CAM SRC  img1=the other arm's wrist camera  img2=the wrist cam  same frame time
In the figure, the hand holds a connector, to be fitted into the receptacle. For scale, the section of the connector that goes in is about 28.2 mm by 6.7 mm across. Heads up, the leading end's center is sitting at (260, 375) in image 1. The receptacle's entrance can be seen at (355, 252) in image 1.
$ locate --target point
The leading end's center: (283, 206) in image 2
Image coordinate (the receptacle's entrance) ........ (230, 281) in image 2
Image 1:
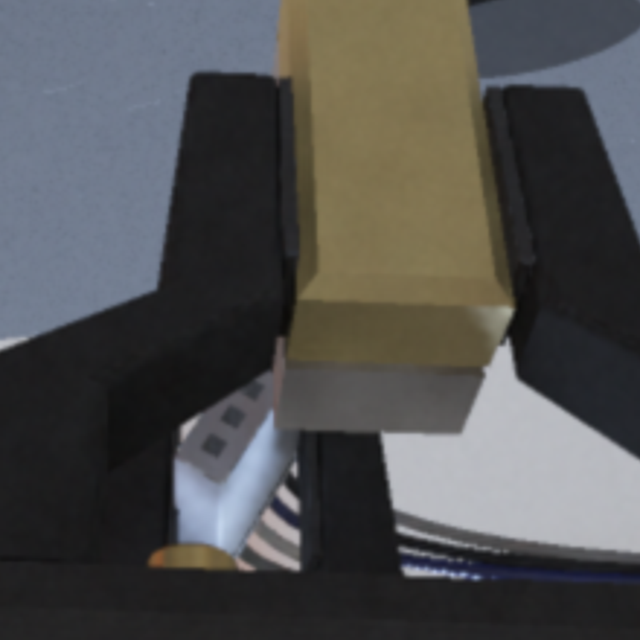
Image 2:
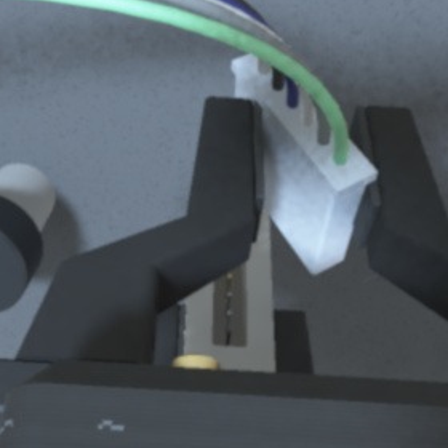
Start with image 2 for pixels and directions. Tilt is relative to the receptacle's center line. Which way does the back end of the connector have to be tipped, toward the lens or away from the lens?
Away from the lens
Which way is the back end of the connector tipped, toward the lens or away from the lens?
Toward the lens
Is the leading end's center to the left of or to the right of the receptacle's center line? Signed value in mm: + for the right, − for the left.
7.6
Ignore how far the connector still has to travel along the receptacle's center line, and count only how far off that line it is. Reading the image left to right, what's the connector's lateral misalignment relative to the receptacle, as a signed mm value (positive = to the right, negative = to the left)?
+7.6 mm
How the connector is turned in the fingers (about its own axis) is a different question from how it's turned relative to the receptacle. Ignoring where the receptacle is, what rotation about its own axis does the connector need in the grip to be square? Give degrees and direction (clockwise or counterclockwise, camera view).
31° clockwise
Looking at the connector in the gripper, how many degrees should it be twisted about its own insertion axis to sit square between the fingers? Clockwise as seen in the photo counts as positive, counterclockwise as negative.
31°
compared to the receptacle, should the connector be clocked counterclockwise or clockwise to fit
clockwise
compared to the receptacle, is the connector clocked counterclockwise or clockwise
counterclockwise
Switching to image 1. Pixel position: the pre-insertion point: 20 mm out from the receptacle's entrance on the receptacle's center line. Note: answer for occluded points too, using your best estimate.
(333, 348)
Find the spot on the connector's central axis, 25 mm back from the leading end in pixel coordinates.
(253, 474)
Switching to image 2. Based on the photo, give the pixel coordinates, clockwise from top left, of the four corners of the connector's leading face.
(228, 158), (258, 145), (344, 259), (312, 276)
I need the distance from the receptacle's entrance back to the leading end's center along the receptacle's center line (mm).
27.0 mm
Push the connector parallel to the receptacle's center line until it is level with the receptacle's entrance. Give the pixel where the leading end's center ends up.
(267, 283)
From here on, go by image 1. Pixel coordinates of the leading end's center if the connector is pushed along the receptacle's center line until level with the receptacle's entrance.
(280, 249)
